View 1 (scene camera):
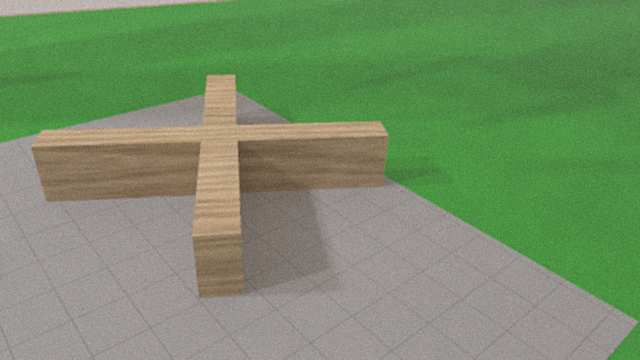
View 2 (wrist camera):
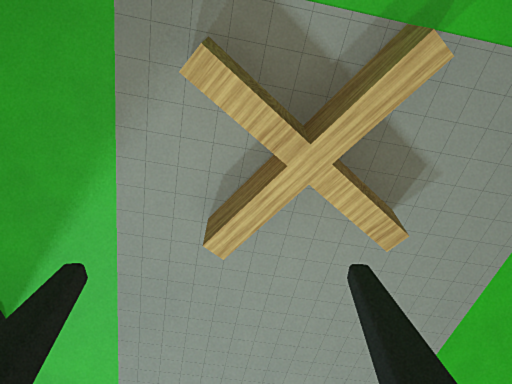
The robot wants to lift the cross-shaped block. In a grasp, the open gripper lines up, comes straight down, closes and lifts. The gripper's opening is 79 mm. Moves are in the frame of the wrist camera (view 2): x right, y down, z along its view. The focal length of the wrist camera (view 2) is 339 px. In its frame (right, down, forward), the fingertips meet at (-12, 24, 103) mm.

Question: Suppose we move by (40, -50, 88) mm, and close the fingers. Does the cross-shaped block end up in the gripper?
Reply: Yes.
